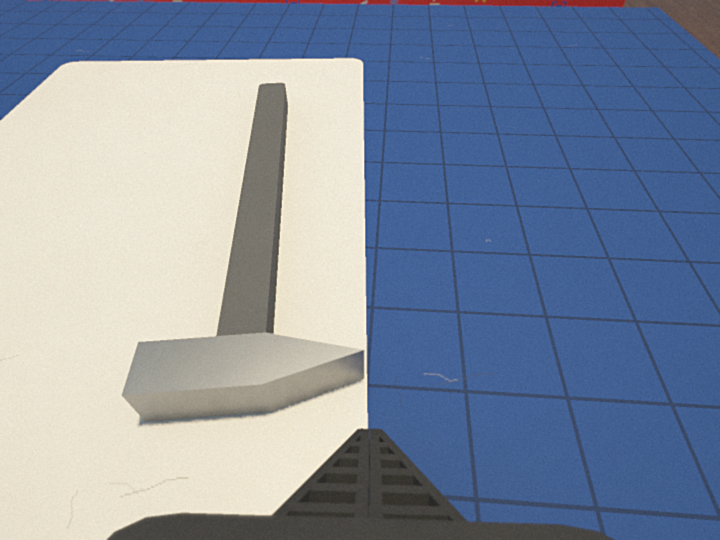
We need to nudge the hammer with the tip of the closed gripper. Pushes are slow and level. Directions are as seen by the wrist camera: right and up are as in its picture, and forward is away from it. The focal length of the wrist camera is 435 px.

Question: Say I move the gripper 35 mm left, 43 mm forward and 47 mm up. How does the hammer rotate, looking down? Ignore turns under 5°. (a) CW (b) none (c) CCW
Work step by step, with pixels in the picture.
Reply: The push goes from (369, 440) to (295, 308).
In the picture, it goes mostly up.
The center of mass is at (238, 334). Projected to the push's height, it's at (241, 342).
The push's line passes right of the center of mass.
Pushing up, right of the center of mass, turns it counterclockwise.
Answer: c

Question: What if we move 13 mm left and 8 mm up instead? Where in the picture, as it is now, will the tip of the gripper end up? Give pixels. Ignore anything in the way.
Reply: (336, 419)

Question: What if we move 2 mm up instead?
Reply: (369, 434)
